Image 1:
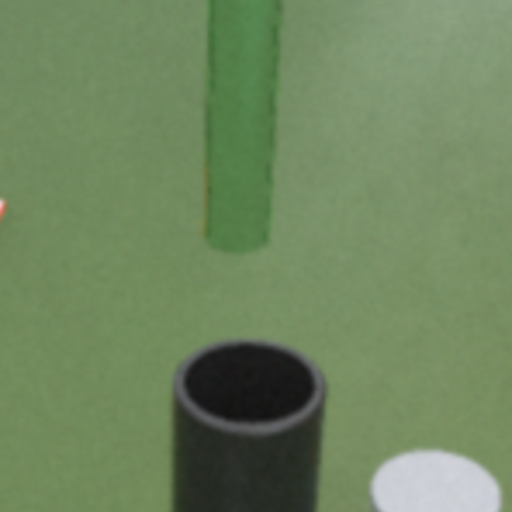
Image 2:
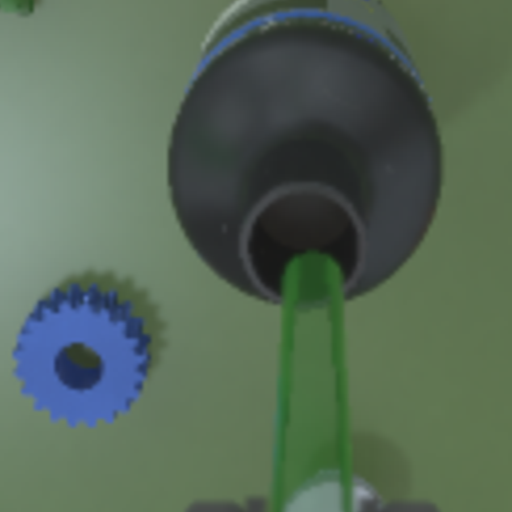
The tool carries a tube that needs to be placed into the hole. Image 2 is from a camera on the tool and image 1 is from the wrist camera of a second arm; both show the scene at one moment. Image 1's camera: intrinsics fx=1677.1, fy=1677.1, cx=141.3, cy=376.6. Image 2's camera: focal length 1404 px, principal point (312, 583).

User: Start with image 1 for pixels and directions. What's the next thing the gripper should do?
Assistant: It's lined up and straight, so guide it straight in.
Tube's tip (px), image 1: (236, 235)
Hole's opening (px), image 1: (249, 382)
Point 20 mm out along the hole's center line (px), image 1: (254, 263)
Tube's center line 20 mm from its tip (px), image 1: (241, 97)
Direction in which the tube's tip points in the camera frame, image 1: [0.00, 0.79, 0.61]
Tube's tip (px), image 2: (313, 281)
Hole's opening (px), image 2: (303, 248)
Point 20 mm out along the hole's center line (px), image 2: (303, 286)
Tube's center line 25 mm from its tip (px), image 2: (312, 340)
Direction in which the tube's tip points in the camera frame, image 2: [0.00, -0.50, 0.87]
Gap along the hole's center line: 25 mm
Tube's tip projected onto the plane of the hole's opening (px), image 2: (313, 232)
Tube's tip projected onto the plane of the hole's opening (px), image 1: (231, 388)
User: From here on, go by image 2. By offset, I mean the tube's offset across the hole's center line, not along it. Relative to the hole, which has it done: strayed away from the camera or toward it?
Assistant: toward
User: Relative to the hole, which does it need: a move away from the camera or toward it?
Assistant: away
